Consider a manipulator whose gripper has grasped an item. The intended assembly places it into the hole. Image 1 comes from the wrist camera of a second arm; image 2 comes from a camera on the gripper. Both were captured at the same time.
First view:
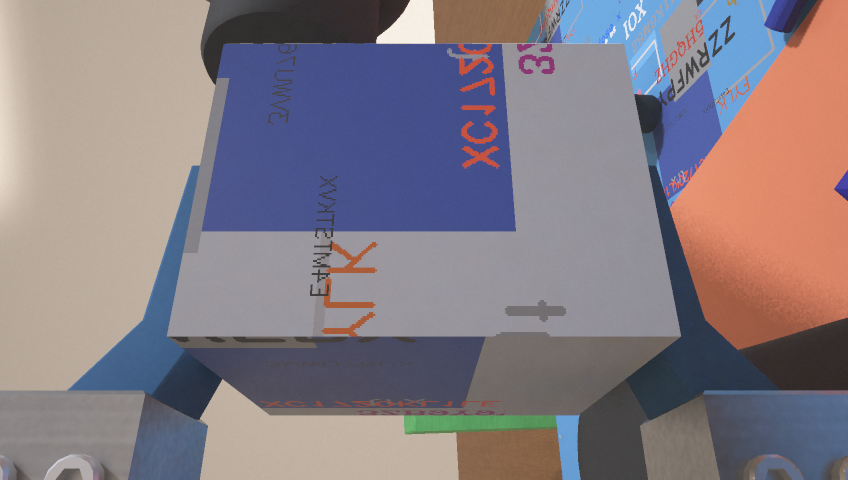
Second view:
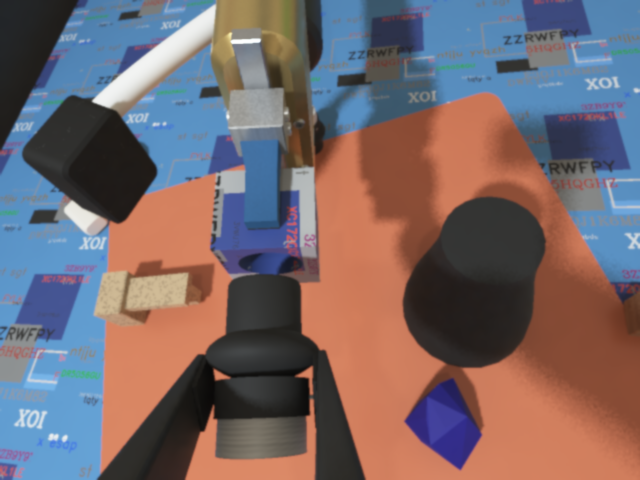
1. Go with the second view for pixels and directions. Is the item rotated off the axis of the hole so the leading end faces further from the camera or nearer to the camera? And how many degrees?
1 degree nearer
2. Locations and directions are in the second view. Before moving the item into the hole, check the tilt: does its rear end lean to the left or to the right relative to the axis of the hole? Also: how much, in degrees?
0 degrees
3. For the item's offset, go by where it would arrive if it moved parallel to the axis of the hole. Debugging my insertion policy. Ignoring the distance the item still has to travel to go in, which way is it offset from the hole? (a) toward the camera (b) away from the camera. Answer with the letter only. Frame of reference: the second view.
a
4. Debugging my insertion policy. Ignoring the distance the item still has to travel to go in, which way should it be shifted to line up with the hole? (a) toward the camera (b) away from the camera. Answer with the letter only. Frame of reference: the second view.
b
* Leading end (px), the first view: (288, 74)
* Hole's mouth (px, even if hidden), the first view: (391, 145)
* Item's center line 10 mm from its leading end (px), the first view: (296, 24)
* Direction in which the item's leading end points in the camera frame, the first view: [-0.02, 0.90, -0.44]
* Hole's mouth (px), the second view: (270, 264)
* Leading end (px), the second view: (265, 284)
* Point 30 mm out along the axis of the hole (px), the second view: (269, 342)
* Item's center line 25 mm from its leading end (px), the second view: (263, 359)
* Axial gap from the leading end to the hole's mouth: 12.8 mm
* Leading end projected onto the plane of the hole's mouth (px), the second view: (265, 249)
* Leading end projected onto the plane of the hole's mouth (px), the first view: (278, 147)
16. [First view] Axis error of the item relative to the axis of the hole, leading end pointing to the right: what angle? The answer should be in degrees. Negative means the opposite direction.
-1
